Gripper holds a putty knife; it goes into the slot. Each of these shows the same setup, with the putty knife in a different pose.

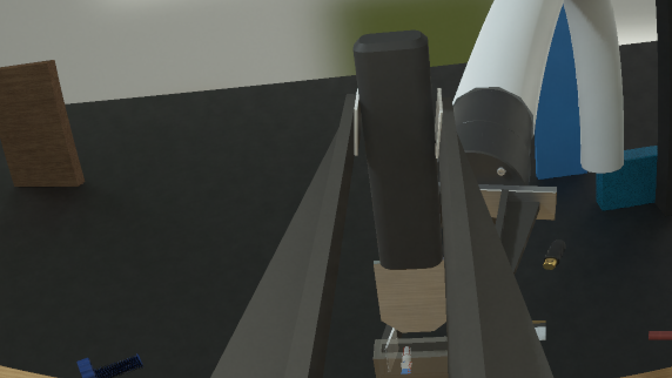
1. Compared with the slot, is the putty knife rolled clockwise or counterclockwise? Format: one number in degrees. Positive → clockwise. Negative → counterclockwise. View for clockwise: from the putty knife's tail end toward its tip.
0

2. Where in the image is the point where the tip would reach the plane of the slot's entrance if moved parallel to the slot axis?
(419,347)

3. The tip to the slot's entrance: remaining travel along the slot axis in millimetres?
10.0 mm

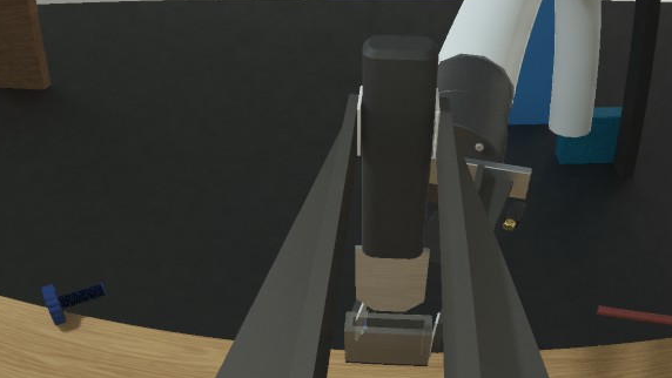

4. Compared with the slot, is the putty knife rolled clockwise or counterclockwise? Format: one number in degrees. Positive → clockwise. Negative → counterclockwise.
0

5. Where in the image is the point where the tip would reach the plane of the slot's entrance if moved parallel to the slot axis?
(388,323)

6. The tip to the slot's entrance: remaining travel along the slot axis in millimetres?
9.2 mm

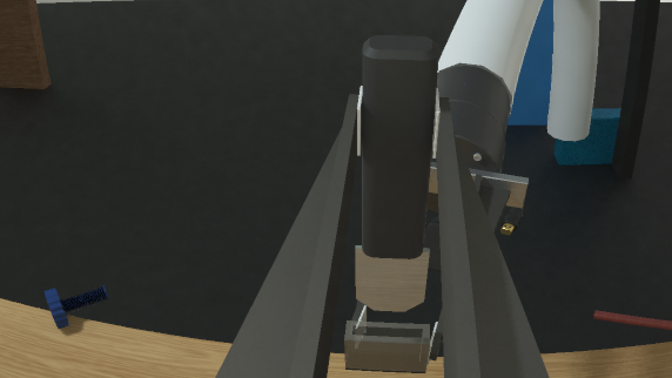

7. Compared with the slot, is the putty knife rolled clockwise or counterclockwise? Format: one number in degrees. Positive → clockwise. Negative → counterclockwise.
0

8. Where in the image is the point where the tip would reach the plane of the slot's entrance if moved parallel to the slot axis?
(388,334)

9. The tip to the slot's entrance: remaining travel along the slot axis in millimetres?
17.8 mm

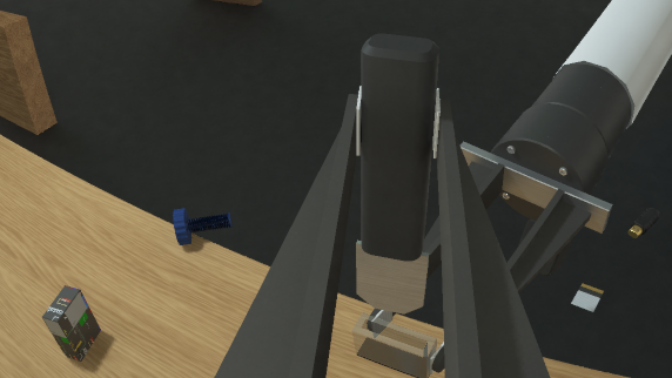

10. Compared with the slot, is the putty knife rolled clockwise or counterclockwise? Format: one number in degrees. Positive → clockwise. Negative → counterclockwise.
-11

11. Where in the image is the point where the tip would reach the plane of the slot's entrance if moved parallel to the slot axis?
(391,338)

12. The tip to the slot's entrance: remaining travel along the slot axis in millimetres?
24.6 mm

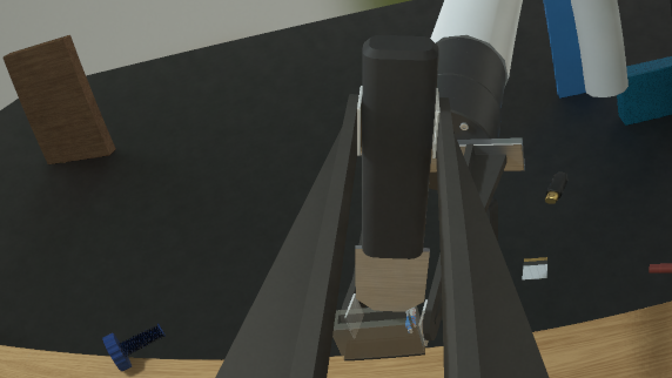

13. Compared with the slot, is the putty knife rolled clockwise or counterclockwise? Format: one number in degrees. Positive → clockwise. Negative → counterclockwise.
0

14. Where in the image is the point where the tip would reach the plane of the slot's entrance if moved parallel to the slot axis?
(392,318)

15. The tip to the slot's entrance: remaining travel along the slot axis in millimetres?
5.5 mm

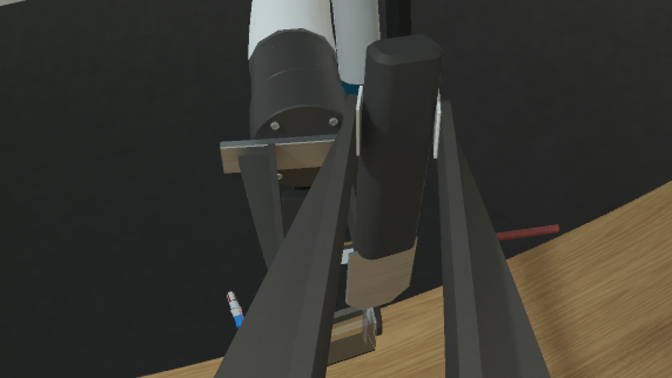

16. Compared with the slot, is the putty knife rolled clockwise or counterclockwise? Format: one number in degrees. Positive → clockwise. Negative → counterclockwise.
0

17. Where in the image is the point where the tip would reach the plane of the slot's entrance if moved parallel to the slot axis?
(375,311)

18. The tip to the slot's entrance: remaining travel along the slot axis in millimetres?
4.9 mm

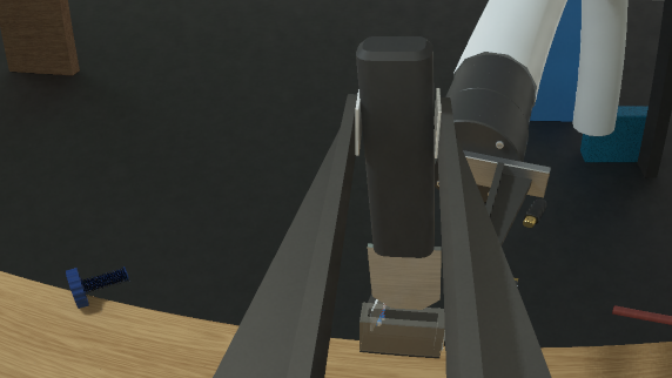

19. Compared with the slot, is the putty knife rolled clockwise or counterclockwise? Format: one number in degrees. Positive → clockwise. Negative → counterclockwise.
1

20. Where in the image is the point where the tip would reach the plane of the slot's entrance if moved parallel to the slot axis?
(405,324)

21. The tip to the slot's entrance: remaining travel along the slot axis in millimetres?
12.3 mm

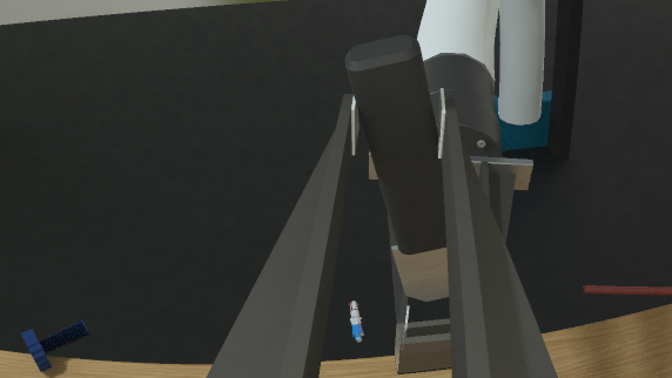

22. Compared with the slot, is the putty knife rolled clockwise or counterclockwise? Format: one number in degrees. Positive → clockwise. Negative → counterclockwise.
2

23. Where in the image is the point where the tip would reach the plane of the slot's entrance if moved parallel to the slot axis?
(438,315)

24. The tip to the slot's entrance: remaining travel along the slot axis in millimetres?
12.4 mm
